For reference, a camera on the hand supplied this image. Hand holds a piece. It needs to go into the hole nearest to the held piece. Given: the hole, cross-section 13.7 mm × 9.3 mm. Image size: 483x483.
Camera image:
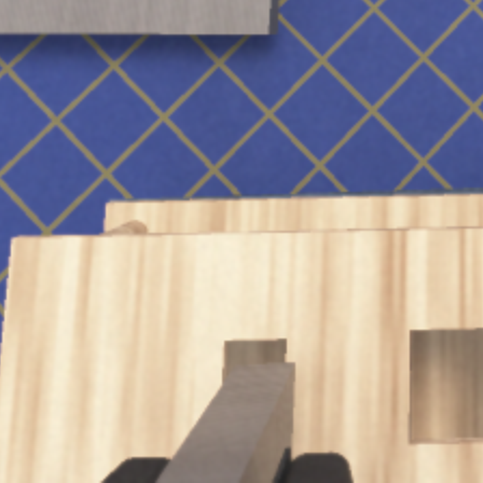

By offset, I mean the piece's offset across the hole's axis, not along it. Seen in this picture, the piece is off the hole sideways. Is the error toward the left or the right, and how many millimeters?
Toward the right, 1.8 mm
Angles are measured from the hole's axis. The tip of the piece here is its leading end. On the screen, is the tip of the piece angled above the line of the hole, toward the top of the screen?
No
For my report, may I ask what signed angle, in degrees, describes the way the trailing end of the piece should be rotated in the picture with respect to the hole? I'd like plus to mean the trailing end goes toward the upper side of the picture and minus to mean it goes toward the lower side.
-2°
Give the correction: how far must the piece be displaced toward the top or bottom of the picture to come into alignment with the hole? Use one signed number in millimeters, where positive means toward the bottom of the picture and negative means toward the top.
-2.8 mm
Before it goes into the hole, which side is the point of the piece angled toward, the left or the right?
It's angled toward the left.
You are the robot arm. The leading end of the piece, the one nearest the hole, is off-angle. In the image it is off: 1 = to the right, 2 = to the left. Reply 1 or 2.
2
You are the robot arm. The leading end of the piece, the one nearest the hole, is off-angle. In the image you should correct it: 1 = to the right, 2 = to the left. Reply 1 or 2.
1
